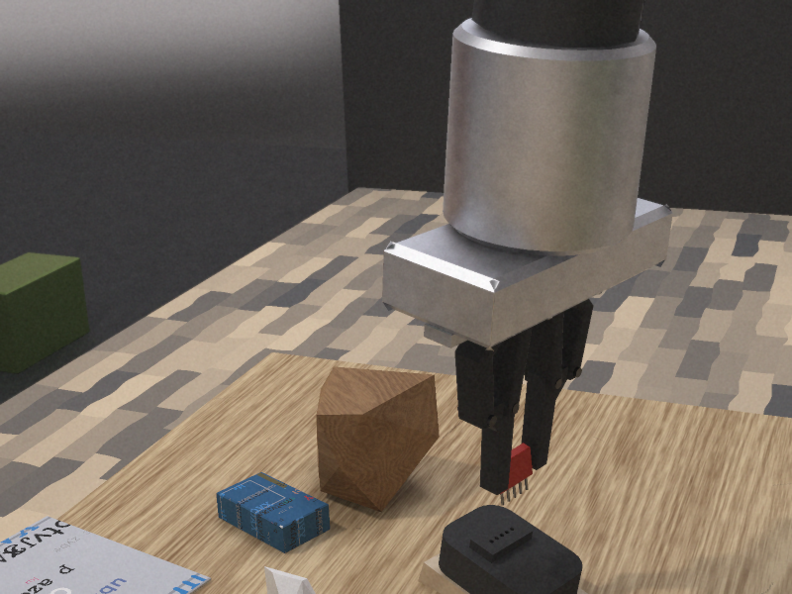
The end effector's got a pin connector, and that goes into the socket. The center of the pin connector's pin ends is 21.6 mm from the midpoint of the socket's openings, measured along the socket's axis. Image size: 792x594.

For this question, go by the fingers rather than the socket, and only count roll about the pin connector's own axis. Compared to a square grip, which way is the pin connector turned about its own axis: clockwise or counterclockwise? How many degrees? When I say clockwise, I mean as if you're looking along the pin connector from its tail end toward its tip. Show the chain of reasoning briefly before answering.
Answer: Across its tip, its midline runs from (501, 505) to (527, 488)
Square in the fingers, that would run from (504, 506) to (525, 487)
So it's rolled about 12° clockwise
Answer: Clockwise, 12 degrees
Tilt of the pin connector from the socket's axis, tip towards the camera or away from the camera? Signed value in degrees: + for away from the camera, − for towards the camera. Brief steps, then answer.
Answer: If it were straight, the pin connector would be seen about 54° from end-on
It's seen about 48° from end-on
Its tail end leans 54 - 48 = 6° towards the camera, so its tip points away from the camera
Answer: 6
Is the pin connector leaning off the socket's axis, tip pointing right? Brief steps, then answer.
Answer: Tip at (514, 496)
20 mm back along its center line: (511, 461)
If it were straight, that would be at (521, 459)
The difference has a component of 9.8 px left
At about 2.34 px/mm, that's 9.8 / 2.34 = 4.2 mm
Its tail end leans asin(4.2 / 20) = 12° that way, so its tip points right
Answer: Yes
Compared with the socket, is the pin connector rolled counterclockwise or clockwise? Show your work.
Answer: Across its tip, its midline runs from (501, 505) to (527, 488)
Matched to the socket, that would run from (503, 506) to (526, 487)
So it's rolled about 8° clockwise
Answer: Clockwise
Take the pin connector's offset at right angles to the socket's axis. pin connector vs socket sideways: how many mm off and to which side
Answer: 2.7 mm, right
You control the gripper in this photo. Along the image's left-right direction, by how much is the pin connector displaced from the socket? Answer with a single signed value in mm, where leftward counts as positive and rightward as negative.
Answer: -2.7 mm
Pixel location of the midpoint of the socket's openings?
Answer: (502, 535)
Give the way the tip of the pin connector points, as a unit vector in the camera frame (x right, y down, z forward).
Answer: [0.13, 0.84, 0.52]
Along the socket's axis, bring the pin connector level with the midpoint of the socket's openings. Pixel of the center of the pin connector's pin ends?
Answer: (508, 535)
